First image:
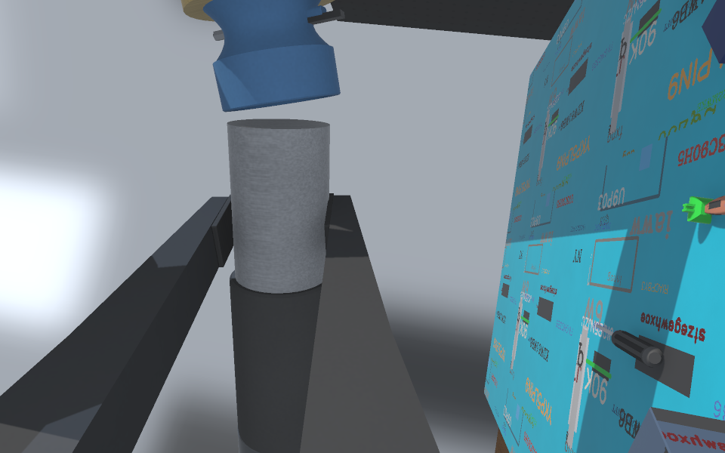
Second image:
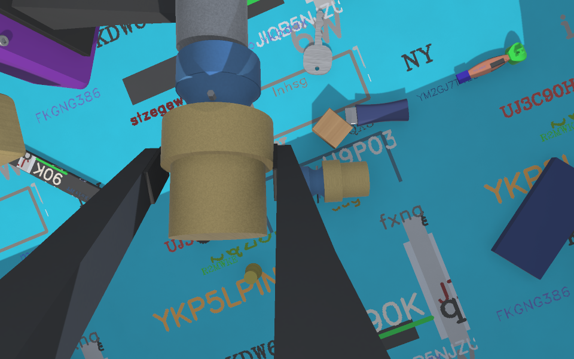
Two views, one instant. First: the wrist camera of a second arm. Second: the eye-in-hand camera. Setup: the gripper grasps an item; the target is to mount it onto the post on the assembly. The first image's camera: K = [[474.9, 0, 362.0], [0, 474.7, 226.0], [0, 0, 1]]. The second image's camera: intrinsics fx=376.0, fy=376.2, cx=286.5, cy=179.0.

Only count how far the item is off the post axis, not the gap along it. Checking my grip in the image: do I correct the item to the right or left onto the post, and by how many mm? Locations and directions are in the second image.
Left, 2.1 mm
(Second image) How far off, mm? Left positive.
-2.1 mm
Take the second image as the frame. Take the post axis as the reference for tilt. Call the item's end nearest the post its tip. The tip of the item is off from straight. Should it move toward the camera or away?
toward
